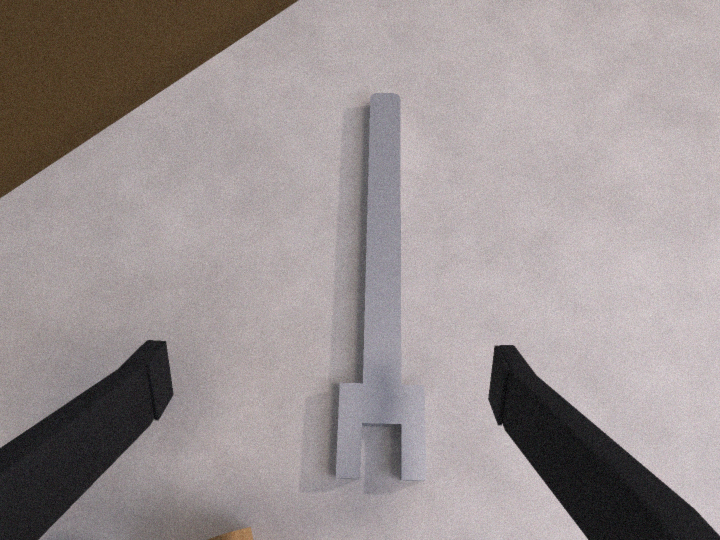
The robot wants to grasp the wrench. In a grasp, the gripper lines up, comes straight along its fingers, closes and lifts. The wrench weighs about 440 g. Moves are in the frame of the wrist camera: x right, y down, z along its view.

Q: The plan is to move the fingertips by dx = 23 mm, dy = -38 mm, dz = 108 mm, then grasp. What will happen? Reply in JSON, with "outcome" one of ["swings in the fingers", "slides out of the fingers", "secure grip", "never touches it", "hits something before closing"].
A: {"outcome": "secure grip"}

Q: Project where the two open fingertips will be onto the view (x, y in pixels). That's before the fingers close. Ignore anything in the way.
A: (284, 260) and (483, 263)

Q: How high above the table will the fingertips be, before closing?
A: 15 mm

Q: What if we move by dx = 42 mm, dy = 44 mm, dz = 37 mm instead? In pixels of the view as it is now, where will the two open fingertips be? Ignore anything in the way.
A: (306, 459) and (571, 463)

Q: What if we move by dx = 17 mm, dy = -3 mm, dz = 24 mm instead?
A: (237, 347) and (519, 351)

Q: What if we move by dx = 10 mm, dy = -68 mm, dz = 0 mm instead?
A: (201, 165) and (522, 169)

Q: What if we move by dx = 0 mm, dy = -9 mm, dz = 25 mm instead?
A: (193, 332) and (474, 336)

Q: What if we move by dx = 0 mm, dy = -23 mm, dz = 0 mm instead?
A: (170, 299) and (491, 304)

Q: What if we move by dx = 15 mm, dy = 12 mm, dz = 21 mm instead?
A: (231, 388) and (517, 392)

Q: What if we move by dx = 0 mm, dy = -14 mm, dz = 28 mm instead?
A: (196, 318) and (472, 322)

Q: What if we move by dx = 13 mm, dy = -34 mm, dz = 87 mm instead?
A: (259, 266) and (473, 269)
